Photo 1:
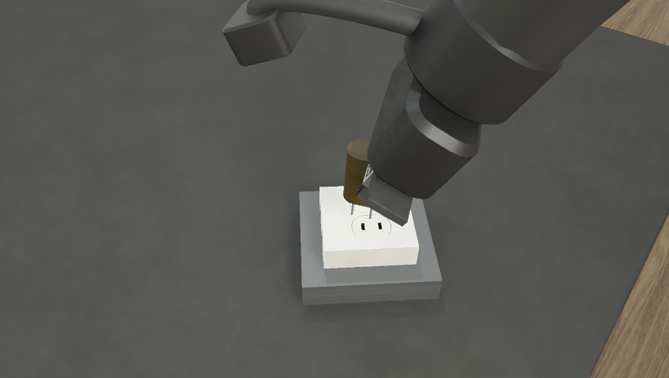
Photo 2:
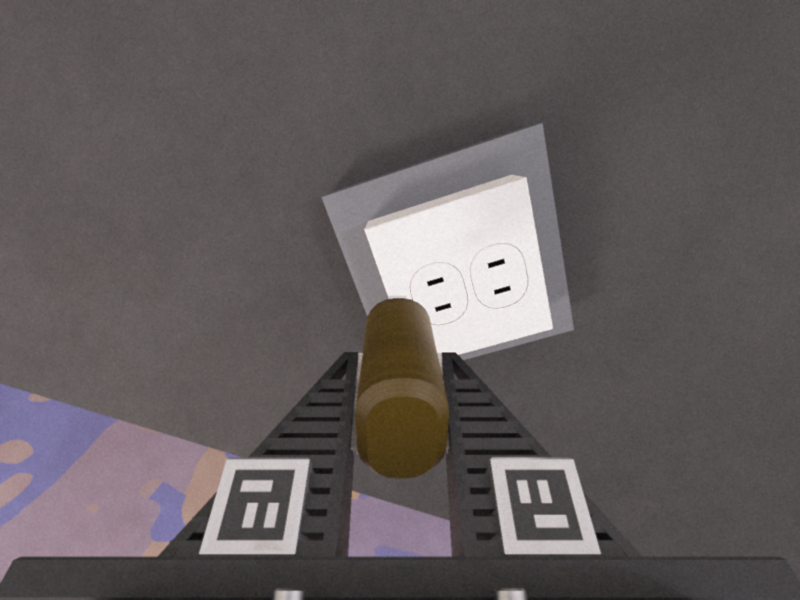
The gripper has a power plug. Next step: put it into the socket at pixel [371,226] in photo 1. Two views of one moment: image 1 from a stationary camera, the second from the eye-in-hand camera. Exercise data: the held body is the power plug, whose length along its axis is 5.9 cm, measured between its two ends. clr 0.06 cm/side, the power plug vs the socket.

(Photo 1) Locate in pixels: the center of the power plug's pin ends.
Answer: (361, 214)
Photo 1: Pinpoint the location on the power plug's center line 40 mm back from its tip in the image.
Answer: (367, 170)
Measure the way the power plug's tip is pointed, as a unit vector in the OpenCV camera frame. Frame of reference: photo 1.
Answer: [-0.06, 0.73, 0.68]
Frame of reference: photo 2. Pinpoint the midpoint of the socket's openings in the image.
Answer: (439, 294)
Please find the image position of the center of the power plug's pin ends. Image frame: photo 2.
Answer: (397, 313)
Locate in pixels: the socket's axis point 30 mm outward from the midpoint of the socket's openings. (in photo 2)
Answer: (448, 324)
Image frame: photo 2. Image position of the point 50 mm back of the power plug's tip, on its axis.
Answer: (401, 411)
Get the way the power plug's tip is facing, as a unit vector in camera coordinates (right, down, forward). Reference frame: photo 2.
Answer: [-0.02, -0.42, 0.91]
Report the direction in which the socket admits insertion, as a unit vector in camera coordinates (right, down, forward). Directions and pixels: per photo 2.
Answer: [-0.01, -0.37, 0.93]
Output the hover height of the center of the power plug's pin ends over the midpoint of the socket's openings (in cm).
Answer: 3.02 cm
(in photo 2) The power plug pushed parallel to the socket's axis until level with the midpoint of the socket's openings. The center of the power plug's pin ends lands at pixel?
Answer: (397, 284)
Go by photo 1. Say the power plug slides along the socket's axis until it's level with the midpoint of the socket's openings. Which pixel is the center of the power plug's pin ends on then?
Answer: (360, 243)
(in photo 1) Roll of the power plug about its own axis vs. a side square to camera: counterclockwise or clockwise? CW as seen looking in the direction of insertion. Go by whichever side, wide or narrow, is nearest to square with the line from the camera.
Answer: clockwise
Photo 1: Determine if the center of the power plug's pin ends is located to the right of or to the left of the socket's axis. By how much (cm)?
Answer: left, 0.75 cm
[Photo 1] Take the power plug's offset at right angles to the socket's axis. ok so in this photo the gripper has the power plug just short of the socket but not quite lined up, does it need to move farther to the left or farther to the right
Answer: farther to the right
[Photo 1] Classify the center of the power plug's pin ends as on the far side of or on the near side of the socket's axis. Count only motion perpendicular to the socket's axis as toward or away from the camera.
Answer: near side
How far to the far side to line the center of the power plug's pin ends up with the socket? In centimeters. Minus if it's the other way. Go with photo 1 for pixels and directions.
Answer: 1.74
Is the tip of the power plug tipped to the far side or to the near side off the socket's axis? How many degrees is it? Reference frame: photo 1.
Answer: 0 deg
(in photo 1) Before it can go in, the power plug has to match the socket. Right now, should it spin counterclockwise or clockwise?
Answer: counterclockwise
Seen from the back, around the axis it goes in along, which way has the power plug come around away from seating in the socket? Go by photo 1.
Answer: Clockwise
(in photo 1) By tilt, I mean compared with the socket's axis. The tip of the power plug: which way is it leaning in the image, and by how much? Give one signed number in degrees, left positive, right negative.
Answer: 3°
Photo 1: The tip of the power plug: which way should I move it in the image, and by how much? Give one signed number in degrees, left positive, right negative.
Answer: -3°
